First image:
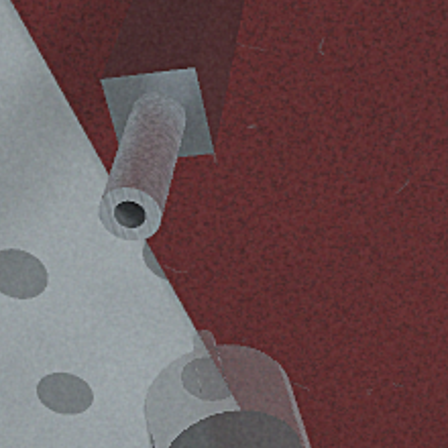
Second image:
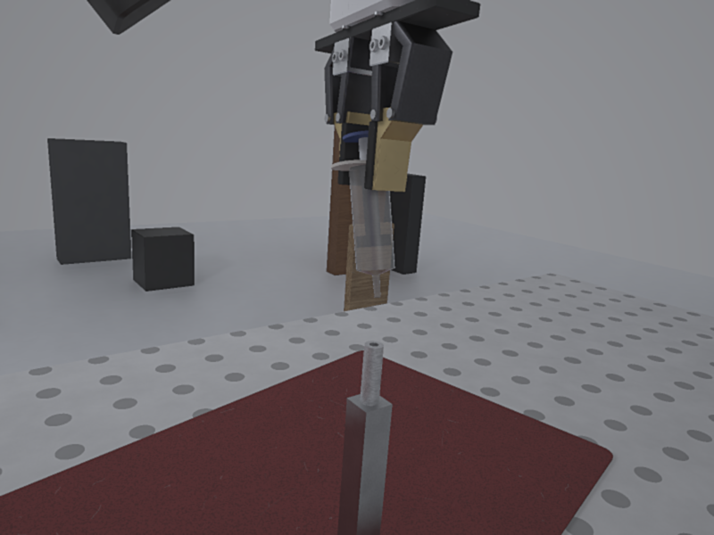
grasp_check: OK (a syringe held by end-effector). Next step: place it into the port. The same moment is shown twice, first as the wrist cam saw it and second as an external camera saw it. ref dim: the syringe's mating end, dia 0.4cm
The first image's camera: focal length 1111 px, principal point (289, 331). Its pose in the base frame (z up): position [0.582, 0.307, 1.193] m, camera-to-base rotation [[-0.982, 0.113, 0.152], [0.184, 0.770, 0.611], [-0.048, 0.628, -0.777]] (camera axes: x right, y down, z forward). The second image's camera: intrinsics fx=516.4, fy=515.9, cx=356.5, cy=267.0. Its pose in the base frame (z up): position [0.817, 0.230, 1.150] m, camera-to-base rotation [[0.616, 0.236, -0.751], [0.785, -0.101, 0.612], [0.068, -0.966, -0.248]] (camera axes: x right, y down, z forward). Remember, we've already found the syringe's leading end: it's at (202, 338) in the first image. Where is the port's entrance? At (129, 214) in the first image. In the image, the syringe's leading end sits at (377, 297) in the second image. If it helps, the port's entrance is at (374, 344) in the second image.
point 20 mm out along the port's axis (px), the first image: (107, 290)
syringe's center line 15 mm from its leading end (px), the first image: (218, 404)
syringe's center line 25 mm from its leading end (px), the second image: (374, 250)
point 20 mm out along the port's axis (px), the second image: (377, 307)
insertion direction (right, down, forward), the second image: [-0.07, 0.97, 0.25]
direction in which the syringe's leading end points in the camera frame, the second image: [0.07, 1.00, 0.04]
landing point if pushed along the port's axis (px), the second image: (374, 333)
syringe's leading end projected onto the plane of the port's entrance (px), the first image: (216, 257)
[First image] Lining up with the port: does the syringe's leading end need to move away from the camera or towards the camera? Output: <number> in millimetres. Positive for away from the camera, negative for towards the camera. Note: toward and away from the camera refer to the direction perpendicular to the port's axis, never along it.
-4.3
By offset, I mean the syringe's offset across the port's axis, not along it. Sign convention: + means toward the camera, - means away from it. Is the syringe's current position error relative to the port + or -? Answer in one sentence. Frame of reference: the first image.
The error is -.
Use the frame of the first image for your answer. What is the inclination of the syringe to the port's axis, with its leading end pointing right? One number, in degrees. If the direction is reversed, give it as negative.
-14
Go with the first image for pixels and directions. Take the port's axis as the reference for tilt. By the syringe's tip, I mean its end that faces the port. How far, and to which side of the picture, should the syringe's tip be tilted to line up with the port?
14° to the right
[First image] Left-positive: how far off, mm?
-15.0 mm
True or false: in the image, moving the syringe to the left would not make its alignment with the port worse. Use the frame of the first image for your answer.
True
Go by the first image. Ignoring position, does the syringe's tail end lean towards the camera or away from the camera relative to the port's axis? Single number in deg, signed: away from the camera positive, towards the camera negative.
-5
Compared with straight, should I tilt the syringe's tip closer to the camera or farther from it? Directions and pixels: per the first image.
Closer to the camera.
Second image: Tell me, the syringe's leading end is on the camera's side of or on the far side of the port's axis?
far side
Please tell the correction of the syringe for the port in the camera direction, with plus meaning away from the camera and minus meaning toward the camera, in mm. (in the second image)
-15.6 mm
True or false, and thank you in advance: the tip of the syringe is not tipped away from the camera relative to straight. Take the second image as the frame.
True
